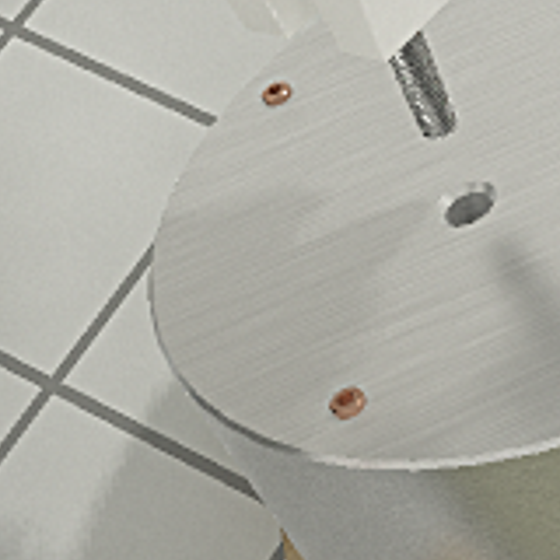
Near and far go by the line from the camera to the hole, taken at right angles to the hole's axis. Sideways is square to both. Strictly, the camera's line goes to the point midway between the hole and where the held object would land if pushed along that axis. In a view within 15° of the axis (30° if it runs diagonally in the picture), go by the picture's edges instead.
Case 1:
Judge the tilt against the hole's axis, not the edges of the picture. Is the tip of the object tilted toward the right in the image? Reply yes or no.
no
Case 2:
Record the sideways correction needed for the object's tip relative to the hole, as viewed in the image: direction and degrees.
Right, 3.1°
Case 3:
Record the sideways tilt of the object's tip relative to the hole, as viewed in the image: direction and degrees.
Left, 3.1°
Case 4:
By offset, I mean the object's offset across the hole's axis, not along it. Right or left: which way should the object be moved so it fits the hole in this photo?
left
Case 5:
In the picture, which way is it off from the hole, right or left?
right
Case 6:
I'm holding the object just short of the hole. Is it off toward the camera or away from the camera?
It's off away from the camera.
